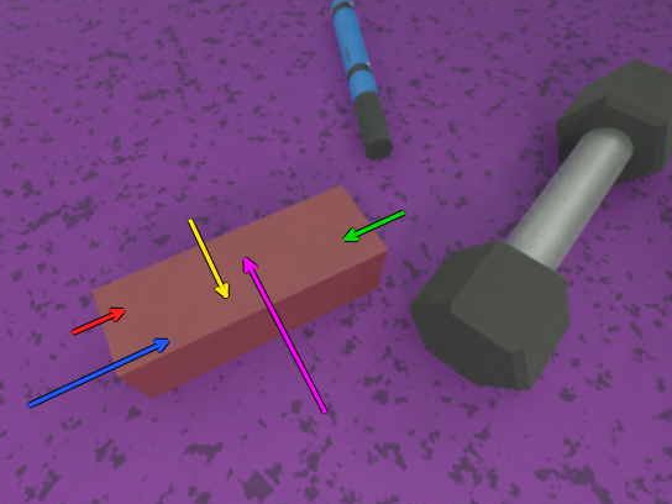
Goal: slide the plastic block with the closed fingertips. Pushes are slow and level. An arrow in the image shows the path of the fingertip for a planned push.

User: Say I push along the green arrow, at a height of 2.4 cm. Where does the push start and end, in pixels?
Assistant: From (402, 212) to (346, 238)

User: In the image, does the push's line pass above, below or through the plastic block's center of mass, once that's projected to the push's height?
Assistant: Through it

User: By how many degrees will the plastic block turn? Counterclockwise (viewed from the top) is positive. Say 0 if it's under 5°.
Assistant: 0
